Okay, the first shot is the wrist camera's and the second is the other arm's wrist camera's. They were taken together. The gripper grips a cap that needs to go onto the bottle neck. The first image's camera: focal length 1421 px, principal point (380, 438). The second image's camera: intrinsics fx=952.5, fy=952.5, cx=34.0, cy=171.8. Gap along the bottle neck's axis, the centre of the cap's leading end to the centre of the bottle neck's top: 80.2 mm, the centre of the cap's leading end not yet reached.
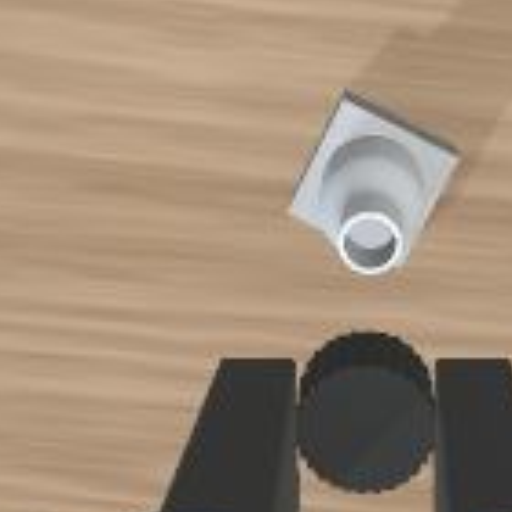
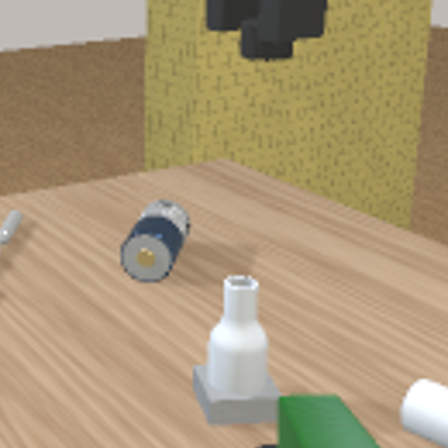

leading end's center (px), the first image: (366, 393)
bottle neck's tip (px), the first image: (369, 243)
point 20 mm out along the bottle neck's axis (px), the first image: (368, 279)
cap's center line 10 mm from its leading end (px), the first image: (365, 426)
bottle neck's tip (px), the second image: (241, 282)
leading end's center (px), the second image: (265, 56)
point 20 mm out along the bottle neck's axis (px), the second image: (243, 229)
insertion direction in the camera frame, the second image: [0.02, 0.96, 0.30]
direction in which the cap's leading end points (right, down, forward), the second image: [0.02, 0.95, 0.30]
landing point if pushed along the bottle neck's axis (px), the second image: (254, 279)
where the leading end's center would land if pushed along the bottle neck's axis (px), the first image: (373, 213)

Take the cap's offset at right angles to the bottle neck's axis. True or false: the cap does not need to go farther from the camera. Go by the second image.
True

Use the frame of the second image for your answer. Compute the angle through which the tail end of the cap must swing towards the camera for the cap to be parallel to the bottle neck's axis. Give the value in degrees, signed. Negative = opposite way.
0

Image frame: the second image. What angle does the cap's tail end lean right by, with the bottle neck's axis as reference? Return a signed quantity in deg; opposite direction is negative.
0

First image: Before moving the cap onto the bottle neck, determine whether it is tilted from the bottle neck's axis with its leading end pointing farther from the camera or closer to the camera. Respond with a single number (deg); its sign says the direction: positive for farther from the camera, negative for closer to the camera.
0
